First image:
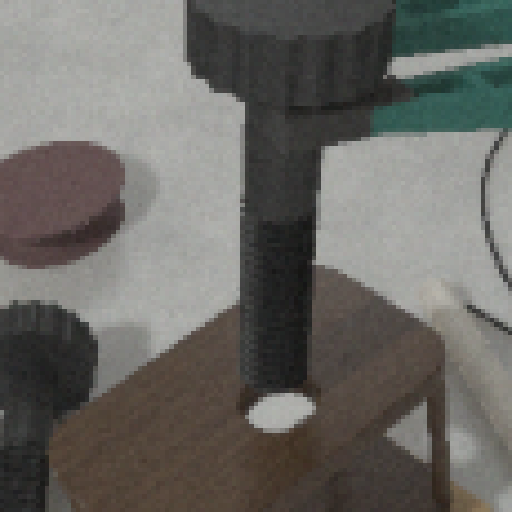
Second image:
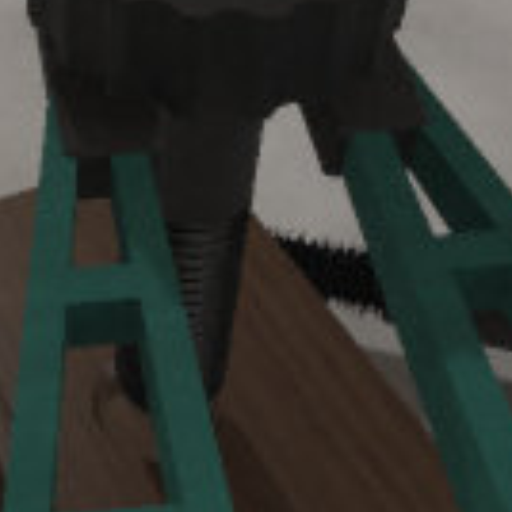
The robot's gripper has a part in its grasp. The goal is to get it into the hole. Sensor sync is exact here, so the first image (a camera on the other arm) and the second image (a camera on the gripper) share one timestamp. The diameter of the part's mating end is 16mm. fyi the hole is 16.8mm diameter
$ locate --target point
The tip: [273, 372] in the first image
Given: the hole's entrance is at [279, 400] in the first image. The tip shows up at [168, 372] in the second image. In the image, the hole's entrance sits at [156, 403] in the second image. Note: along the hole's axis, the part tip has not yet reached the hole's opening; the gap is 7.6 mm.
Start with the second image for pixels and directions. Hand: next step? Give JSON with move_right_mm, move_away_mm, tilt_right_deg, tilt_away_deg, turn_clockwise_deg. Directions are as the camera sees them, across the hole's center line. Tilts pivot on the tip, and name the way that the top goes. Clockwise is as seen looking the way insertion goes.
{"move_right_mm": -1.5, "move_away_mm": 0.0, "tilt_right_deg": -1, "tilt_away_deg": 9, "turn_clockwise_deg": 0}
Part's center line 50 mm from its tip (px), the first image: [280, 187]
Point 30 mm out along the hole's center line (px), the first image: [261, 303]
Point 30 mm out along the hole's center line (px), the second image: [163, 263]
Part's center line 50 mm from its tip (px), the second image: [189, 156]
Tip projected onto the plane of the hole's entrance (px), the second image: [166, 405]
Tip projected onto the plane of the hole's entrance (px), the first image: [277, 395]
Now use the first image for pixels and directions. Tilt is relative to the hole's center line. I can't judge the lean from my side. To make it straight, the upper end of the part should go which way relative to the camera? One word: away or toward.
toward
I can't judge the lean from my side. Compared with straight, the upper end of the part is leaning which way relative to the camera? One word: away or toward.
away
